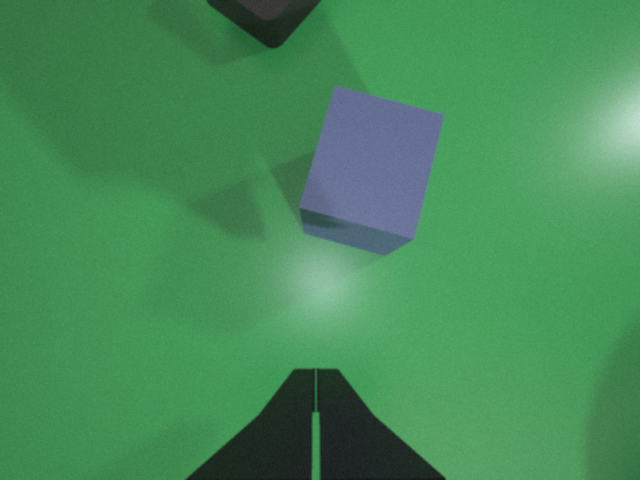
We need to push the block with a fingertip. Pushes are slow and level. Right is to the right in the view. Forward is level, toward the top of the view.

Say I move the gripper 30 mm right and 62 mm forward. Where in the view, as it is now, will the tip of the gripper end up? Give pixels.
(398, 192)

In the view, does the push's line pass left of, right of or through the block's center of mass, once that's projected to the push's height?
Right of it

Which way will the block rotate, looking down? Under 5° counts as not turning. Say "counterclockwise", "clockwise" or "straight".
counterclockwise
